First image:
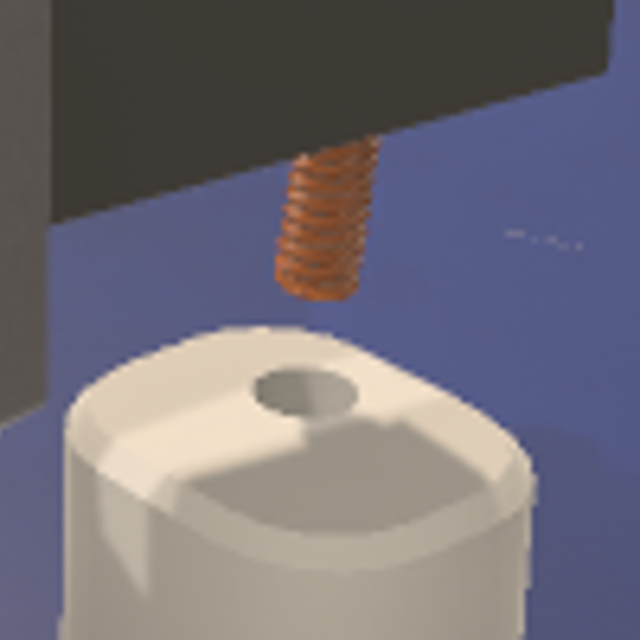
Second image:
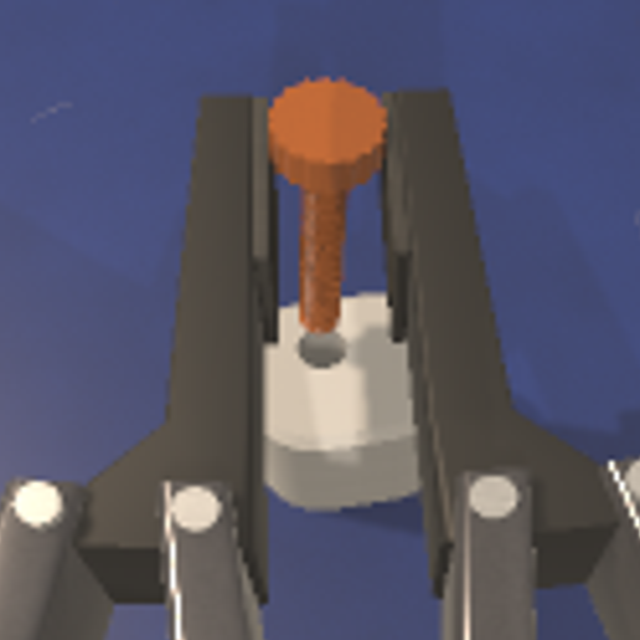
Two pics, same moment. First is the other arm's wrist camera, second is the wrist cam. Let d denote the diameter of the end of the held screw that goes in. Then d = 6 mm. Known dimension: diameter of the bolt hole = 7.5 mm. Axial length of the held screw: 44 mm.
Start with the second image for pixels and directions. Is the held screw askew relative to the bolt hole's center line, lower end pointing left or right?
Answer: Left
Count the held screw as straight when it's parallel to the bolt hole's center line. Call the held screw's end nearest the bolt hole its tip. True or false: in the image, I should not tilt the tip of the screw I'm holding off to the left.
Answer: True
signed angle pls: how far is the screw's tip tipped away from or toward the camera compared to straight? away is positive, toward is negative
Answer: -4°
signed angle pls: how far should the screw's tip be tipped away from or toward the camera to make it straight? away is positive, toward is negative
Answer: +4°
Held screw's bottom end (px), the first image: (316, 284)
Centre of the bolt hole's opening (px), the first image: (305, 392)
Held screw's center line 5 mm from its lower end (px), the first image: (325, 218)
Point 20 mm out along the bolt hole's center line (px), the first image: (317, 127)
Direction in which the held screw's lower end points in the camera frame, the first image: [-0.10, 0.94, 0.34]
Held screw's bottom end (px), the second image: (319, 319)
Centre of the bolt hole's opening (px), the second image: (322, 347)
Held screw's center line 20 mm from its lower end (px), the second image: (322, 238)
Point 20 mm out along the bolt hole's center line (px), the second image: (317, 281)
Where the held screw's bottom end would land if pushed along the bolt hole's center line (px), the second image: (321, 344)
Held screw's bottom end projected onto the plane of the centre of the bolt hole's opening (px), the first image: (311, 389)
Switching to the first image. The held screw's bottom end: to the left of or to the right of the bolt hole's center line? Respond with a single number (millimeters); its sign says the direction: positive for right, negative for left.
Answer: 0.4
